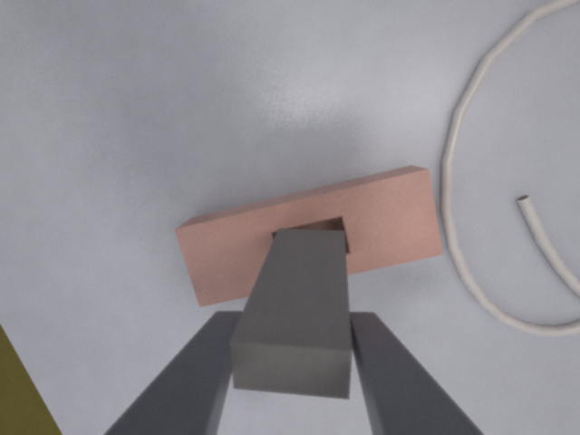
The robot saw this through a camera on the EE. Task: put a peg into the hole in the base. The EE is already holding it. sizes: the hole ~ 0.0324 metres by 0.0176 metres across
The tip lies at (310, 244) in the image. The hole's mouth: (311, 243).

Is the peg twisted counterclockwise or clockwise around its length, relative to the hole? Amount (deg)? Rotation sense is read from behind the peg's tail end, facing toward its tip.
Clockwise, 14°

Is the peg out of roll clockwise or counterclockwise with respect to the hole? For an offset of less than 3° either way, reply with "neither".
Clockwise

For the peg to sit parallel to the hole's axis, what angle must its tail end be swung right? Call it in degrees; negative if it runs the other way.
+6

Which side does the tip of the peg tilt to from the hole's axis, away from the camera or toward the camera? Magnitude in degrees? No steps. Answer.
Toward, 6°

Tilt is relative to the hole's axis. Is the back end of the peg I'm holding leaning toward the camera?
No.

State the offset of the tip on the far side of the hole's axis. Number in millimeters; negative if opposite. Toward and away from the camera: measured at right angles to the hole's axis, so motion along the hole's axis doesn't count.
0.0
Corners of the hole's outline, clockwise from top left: (272, 232), (341, 216), (349, 253), (282, 268)
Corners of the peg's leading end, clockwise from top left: (278, 228), (344, 230), (343, 260), (279, 257)
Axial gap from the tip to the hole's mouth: 2.4 mm
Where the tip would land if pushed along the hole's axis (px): (310, 243)
